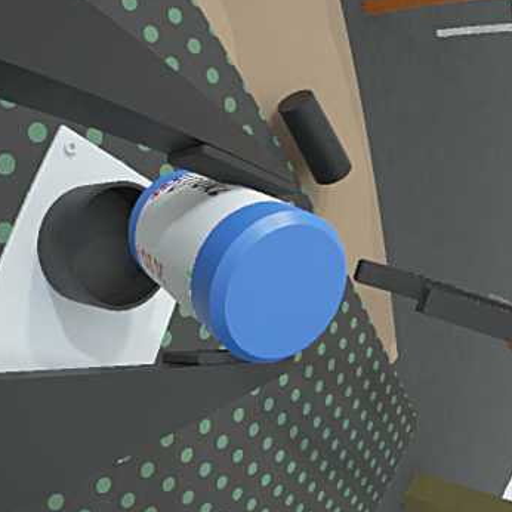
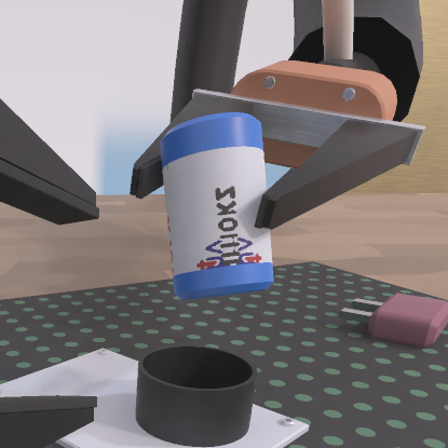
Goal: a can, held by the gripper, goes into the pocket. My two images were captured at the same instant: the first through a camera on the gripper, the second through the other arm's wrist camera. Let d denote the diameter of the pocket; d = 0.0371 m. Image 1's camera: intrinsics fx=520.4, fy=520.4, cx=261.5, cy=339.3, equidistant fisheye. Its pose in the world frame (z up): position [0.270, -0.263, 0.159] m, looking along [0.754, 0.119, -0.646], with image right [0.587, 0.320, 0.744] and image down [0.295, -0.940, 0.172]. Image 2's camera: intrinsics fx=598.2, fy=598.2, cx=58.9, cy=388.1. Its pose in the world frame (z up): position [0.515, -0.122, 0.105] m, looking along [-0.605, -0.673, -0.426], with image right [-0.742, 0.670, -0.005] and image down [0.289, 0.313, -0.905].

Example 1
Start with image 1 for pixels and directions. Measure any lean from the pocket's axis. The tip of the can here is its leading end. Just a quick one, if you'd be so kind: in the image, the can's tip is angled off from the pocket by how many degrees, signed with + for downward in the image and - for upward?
-14°
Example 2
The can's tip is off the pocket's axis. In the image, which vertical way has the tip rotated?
Up
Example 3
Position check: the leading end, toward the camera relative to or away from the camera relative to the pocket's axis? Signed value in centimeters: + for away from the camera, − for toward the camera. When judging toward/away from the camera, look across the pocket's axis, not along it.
0.1
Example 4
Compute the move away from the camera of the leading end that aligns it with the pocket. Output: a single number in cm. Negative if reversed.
-0.1
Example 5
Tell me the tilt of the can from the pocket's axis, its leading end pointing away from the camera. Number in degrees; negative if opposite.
15
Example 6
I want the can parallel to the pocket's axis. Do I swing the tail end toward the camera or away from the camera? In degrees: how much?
Away, 15°
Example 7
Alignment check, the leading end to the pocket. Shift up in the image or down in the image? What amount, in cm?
Down, 0.6 cm
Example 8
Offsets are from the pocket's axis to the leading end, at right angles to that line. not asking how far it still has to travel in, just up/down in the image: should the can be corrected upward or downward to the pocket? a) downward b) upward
a
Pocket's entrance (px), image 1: [123, 246]
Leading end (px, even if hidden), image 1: [181, 225]
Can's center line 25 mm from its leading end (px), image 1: [223, 252]
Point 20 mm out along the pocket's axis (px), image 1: [163, 248]
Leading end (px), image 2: [223, 294]
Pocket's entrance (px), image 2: [196, 365]
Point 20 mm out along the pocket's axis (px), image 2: [202, 310]
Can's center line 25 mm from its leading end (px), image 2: [216, 215]
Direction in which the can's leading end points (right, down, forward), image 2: [0.11, 0.99, 0.10]
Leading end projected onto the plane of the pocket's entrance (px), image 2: [214, 369]
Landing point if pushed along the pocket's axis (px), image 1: [127, 225]
